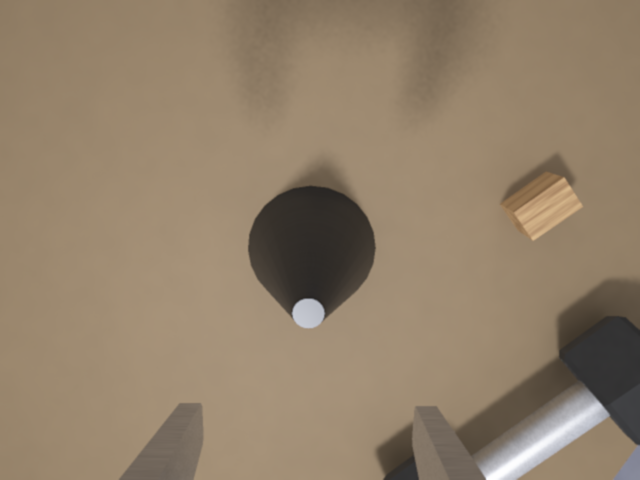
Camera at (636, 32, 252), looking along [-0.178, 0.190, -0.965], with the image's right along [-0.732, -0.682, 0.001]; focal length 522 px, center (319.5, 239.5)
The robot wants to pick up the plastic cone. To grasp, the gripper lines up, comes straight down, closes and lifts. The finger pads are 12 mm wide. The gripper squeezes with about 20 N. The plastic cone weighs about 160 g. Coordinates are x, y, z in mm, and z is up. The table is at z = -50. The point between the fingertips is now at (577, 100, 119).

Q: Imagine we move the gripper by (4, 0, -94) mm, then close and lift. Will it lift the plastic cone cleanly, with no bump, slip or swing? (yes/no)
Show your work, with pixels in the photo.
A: Open fingertips: (240, 294) and (372, 296)
Their height above the table: 75 mm
Way in: clear.
The fingers overlap it by 23 mm from their tips.
Width at the pads: 27 mm
Once gripped, the pads press on it about 20° from head-on.
Weight: about 160 g
Center of mass: (311, 263), 1 mm horizontally from the middle of where it's gripped
The pads can hold that.
Answer: yes
